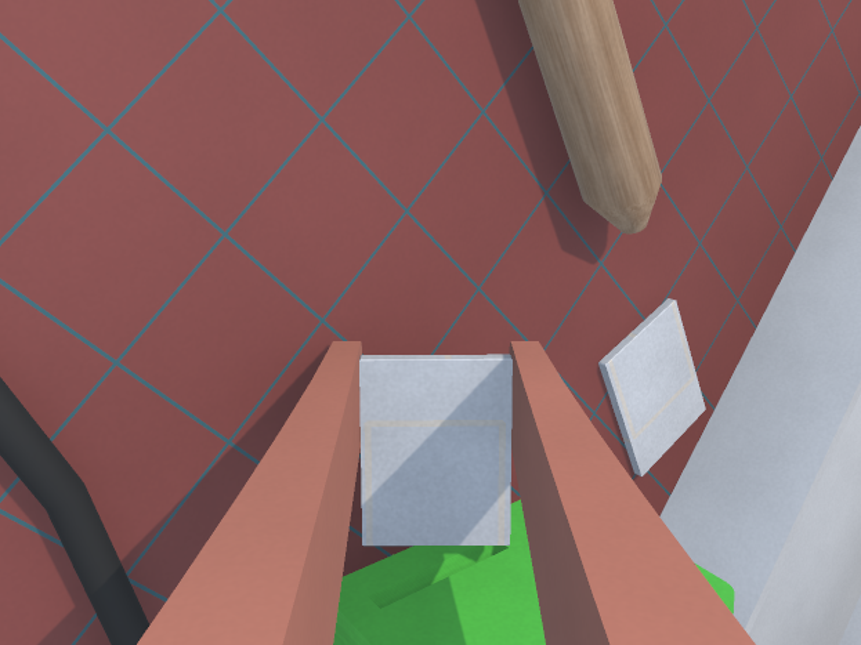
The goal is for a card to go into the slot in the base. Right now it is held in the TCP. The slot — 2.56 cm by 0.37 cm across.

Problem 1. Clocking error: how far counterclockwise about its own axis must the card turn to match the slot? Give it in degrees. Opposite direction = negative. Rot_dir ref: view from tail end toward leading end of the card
+36
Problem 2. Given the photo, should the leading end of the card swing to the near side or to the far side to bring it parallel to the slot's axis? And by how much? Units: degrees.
0°
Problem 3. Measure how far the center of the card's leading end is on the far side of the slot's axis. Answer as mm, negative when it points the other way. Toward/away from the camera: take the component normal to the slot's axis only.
+3.2
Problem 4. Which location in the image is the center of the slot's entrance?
(441, 570)
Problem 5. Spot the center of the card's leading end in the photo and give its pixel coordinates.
(436, 542)
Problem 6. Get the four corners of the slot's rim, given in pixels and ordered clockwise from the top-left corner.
(367, 595), (494, 537), (508, 548), (380, 608)
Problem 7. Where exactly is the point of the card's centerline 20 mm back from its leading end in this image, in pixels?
(435, 428)
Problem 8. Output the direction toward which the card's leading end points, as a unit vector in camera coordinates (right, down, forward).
[0.00, 0.99, 0.16]
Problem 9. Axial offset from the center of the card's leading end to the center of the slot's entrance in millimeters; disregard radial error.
2.9 mm
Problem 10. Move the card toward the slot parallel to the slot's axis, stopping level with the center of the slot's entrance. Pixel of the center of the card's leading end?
(436, 558)
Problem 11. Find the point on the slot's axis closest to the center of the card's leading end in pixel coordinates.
(441, 554)
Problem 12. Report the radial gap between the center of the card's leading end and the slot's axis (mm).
3.3
